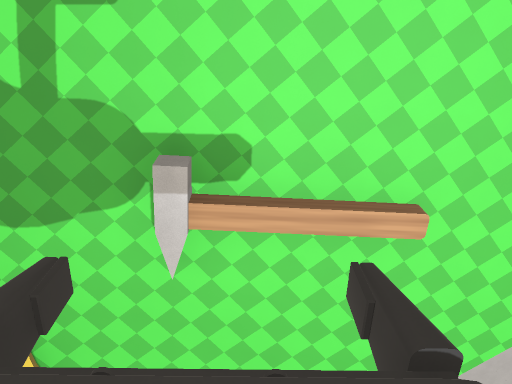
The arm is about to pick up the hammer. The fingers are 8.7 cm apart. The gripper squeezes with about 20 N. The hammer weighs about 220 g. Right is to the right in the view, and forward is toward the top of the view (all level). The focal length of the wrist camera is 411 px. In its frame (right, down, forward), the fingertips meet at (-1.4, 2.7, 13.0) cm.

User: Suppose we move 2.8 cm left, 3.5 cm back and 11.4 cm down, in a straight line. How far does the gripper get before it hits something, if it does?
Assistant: All the way

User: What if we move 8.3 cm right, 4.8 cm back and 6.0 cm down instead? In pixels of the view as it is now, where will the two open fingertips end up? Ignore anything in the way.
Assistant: (305, 286) and (478, 288)

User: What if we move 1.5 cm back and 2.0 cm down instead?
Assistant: (99, 278) and (332, 282)
